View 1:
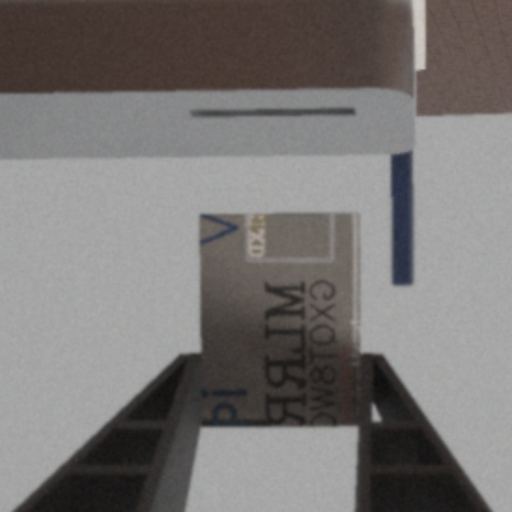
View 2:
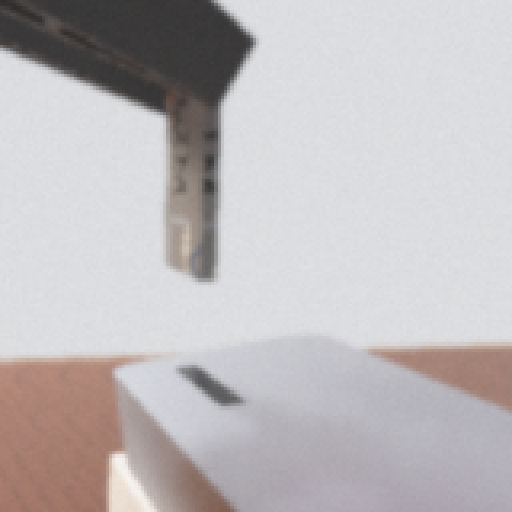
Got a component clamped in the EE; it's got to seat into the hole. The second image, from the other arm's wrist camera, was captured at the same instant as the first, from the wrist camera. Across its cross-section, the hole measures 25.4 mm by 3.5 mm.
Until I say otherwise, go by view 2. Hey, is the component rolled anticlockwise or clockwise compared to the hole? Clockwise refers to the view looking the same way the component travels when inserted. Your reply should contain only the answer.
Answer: clockwise
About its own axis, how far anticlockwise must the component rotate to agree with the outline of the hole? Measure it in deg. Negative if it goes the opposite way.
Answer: 3
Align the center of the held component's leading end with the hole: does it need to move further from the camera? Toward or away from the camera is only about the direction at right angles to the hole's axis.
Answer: no
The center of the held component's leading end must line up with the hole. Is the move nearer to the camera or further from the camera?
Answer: nearer
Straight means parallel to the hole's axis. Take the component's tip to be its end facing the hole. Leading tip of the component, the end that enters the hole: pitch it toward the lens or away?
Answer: Away
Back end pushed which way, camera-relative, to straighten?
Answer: Toward the camera.
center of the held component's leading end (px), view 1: (279, 213)
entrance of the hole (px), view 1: (272, 112)
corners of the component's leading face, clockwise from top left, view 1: (198, 213), (359, 212), (359, 213), (201, 214)
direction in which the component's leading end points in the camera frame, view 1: [-0.01, -1.00, -0.03]
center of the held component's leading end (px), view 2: (188, 272)
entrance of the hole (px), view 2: (207, 384)
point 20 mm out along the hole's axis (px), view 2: (192, 241)
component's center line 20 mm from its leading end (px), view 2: (191, 120)
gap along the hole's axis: 0.0158 m
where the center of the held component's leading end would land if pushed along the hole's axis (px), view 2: (200, 382)
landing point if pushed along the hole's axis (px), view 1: (280, 111)
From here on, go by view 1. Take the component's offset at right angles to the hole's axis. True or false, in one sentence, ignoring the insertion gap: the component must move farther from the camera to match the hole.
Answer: True, it must move farther from the camera.
